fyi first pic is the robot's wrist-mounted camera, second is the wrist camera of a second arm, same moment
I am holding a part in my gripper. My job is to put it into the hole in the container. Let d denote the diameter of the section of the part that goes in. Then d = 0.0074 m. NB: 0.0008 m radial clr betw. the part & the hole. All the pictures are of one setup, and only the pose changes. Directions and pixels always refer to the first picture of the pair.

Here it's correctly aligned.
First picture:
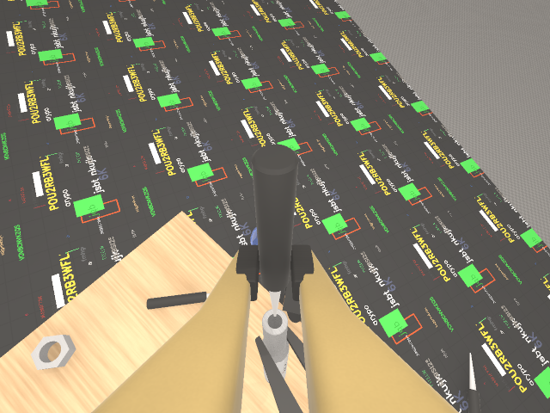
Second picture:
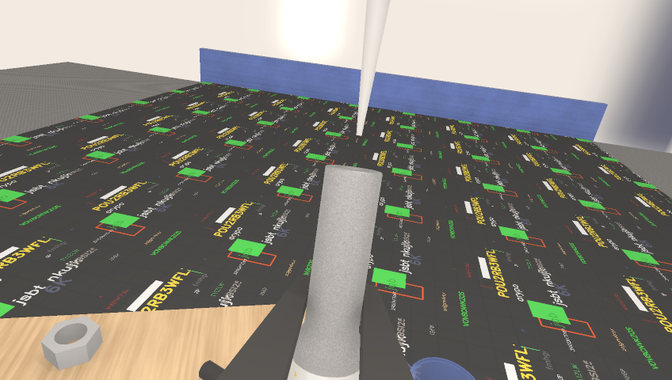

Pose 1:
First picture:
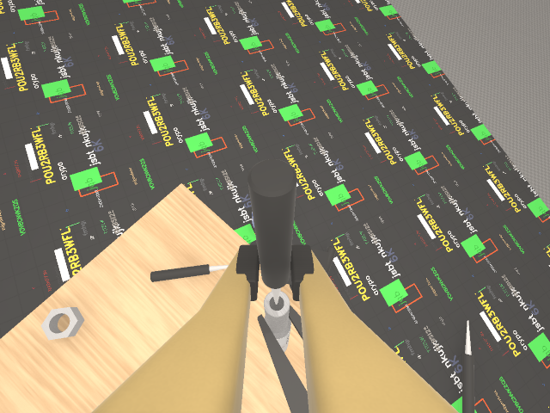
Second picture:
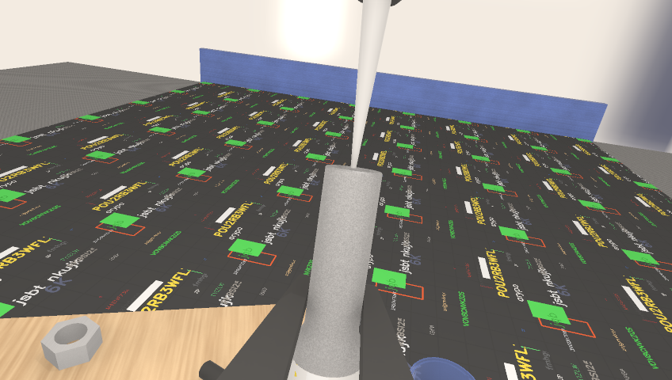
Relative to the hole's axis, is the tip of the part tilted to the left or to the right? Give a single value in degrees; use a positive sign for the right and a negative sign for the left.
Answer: 0
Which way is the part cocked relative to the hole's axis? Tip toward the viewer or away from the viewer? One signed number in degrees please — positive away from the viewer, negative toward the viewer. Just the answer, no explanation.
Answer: 0
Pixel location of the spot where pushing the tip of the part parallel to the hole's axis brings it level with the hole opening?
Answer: (276, 303)

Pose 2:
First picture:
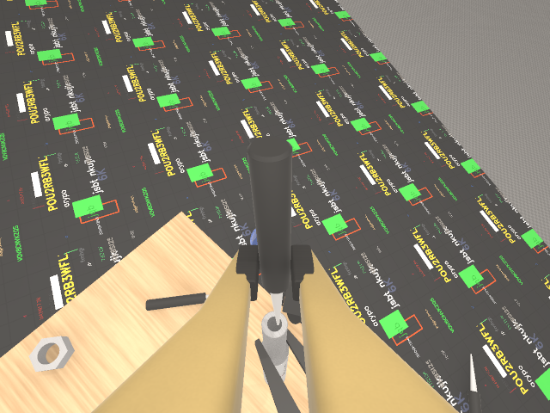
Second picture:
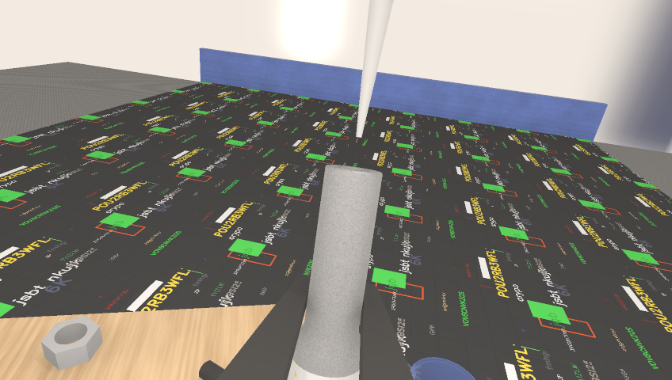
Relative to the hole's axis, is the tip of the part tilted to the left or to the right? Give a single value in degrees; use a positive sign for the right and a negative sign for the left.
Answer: 2
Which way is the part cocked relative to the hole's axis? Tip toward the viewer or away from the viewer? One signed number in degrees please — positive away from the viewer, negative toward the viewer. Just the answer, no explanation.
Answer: -5
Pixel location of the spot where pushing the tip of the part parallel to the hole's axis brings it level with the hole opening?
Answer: (277, 329)

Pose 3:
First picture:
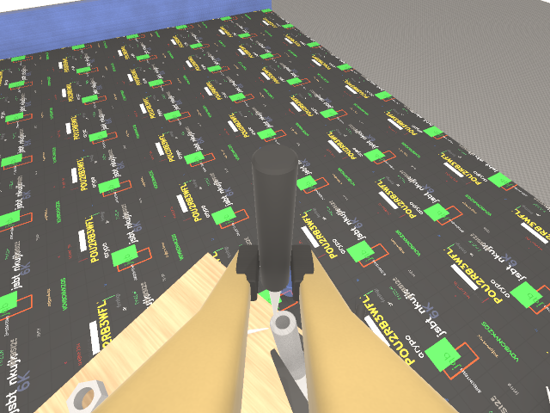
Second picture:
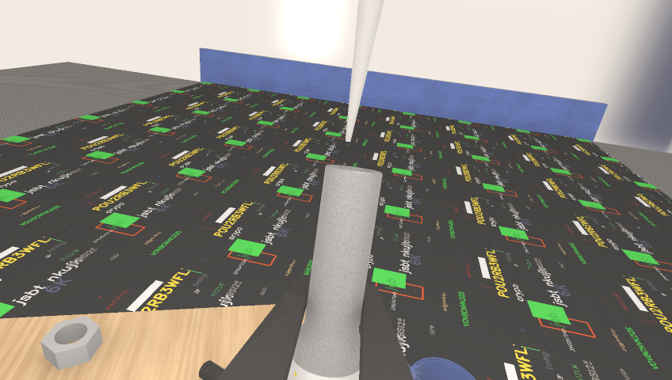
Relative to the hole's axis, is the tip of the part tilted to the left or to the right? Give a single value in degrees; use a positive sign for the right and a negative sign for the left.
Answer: -6
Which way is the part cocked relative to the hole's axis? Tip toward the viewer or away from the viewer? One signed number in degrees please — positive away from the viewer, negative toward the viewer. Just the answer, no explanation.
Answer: 13
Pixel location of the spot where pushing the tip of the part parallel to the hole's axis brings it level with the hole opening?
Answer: (276, 322)
